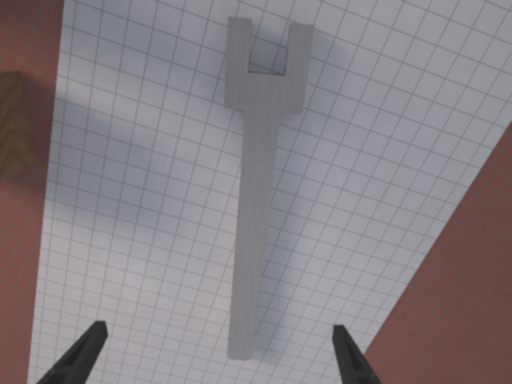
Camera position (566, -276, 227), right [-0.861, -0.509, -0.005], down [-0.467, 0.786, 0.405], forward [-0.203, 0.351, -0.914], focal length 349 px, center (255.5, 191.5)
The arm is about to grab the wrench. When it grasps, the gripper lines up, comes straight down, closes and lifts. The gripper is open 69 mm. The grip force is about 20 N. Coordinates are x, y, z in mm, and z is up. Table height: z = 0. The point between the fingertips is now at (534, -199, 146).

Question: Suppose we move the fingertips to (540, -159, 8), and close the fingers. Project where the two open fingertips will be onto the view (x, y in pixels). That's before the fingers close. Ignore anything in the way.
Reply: (154, 213) and (253, 214)

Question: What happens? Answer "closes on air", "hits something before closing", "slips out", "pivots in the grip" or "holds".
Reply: hits something before closing
